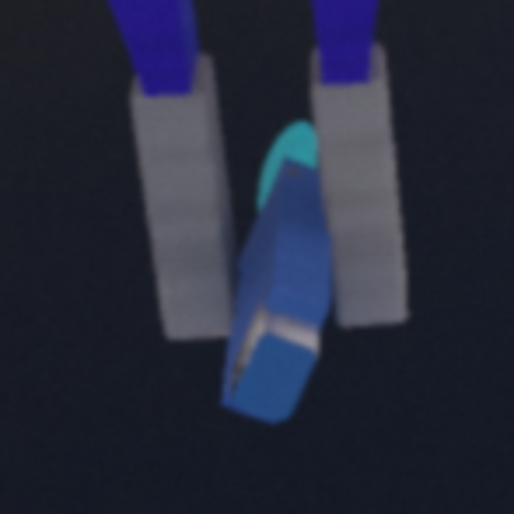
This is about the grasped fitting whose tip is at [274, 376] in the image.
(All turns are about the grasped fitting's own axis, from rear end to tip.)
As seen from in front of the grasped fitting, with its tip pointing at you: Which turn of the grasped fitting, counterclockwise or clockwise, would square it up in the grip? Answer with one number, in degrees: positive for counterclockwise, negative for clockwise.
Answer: +27.2
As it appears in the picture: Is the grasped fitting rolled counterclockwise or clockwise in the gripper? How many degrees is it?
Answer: Clockwise, 27.2°
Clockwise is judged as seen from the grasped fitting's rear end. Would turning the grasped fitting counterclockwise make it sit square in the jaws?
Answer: No
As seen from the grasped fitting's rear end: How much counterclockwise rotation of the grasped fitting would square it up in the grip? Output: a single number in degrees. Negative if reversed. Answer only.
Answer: -27.2
